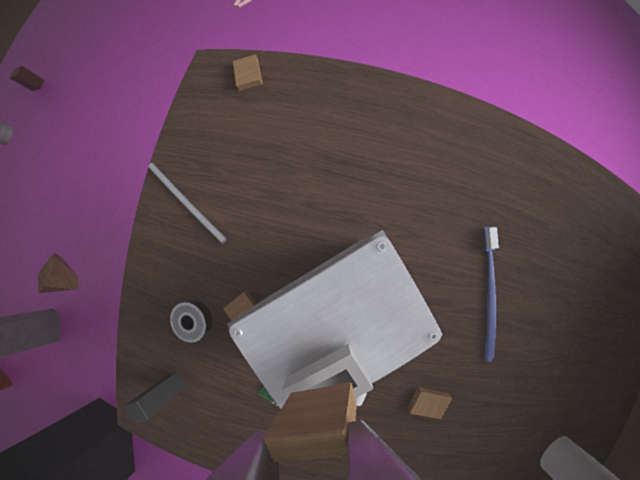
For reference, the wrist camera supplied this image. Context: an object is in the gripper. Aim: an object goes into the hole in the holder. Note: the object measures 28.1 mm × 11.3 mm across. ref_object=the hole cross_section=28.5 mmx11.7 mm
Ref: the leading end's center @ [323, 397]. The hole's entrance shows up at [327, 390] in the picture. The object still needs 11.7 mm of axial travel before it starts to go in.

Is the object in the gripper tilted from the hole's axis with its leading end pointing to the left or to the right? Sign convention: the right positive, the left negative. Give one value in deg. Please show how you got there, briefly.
Leading end at [323, 397]
30 mm back along its center line: [312, 431]
If it were straight, that would be at [321, 435]
The difference has a component of 9.8 px to the left
At about 2.78 px/mm, that's 9.8 / 2.78 = 3.5 mm
Its tail end leans asin(3.5 / 30) = 7° that way, so its leading end points to the right
Answer: +7

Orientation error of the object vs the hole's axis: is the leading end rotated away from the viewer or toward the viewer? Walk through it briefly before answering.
Leading end at [323, 397]
30 mm back along its center line: [312, 431]
If it were straight, that would be at [321, 435]
The difference has a component of 2.5 px toward the viewer
At about 2.06 px/mm, that's 2.5 / 2.06 = 1.2 mm
Its tail end leans asin(1.2 / 30) = 2° that way, so its leading end points away from the viewer
Answer: Away

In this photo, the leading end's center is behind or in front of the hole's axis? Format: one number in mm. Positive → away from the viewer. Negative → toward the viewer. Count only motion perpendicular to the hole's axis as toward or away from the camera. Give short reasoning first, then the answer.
Leading end at [323, 397], hole at [327, 390]
Gap along the axis ≈ 11.7 mm
Pushed straight in, it lands at [324, 386]
Its miss has a component of 4.1 px toward the viewer
Scale that way ≈ 1.71 px/mm
Offset = 4.1 / 1.71 = 2.4 mm
Answer: -2.4

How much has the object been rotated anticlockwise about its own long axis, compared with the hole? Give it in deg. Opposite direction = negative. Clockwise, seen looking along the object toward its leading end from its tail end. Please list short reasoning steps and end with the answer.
Across its leading end, its midline runs from [296, 401] to [352, 392]
Matched to the hole, that would run from [299, 408] to [349, 385]
So it's rolled about 16° clockwise
Answer: -16

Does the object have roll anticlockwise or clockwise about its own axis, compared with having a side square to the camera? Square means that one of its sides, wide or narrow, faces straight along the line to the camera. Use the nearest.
Anticlockwise
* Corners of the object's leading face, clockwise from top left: [293, 393], [349, 382], [354, 401], [299, 410]
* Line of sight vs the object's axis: 28°
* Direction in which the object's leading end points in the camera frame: [0.19, 0.09, 0.98]
